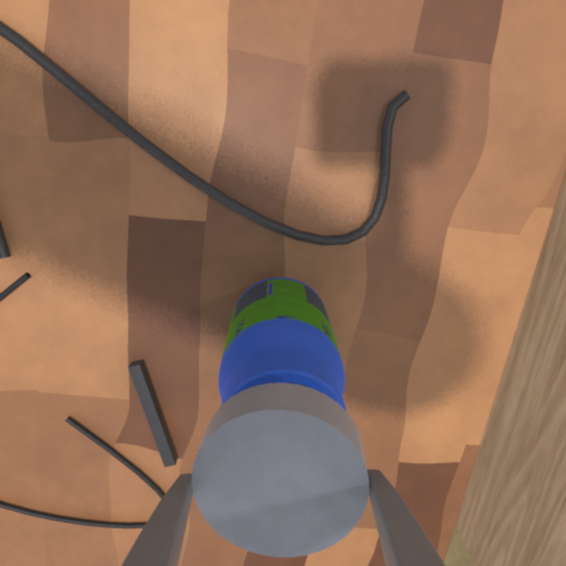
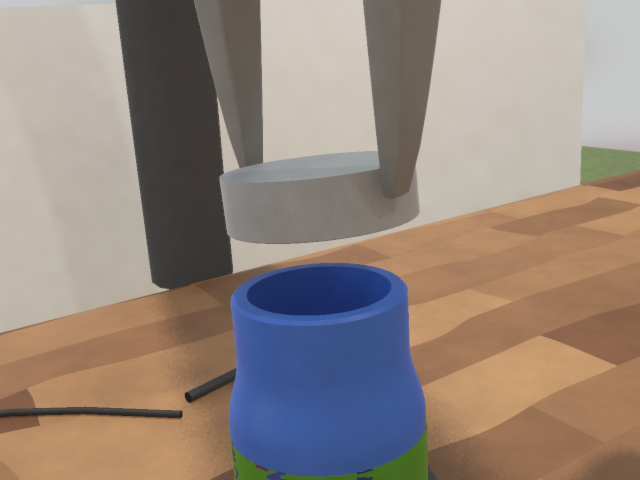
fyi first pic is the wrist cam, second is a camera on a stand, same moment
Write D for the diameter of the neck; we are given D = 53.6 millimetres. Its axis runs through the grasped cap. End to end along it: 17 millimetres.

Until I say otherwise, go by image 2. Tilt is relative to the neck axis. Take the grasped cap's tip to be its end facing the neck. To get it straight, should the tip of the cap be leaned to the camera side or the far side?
Lean it 3° to the far side.
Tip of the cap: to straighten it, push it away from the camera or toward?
Away
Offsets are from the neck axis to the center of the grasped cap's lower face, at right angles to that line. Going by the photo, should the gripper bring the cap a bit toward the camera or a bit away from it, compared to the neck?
A bit toward the camera, 3.3 mm.
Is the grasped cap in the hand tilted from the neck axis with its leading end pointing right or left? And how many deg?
Right, 3°
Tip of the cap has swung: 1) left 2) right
2
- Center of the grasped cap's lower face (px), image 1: (282, 453)
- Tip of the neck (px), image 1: (283, 429)
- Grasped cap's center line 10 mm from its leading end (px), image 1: (280, 473)
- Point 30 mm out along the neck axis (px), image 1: (284, 482)
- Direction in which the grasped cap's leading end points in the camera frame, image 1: [0.06, -0.28, 0.96]
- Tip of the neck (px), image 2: (318, 288)
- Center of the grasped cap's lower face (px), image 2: (323, 220)
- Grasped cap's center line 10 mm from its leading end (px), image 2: (319, 187)
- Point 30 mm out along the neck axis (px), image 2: (312, 191)
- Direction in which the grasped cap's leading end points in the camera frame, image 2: [0.11, 0.97, 0.22]
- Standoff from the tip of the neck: 20.2 mm
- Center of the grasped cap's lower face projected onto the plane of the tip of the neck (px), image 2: (327, 284)
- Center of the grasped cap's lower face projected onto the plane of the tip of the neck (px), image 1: (281, 420)
